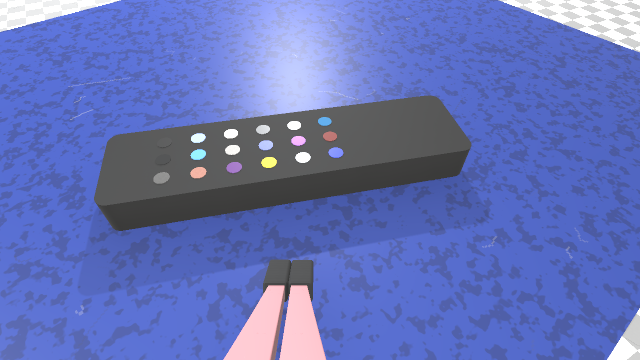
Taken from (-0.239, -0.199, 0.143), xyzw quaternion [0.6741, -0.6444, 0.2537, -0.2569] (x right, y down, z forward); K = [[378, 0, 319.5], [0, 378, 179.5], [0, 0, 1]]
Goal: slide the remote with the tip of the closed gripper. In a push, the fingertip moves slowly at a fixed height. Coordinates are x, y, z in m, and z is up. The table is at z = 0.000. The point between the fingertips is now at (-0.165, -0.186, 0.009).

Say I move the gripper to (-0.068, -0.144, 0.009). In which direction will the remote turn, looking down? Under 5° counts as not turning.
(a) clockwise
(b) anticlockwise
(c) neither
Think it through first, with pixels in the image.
The push goes from (291, 268) to (232, 113).
In the image, it goes mostly up.
The center of mass is at (291, 155).
The push's line passes left of the center of mass.
Pushing up, left of the center of mass, turns it clockwise.
Answer: a
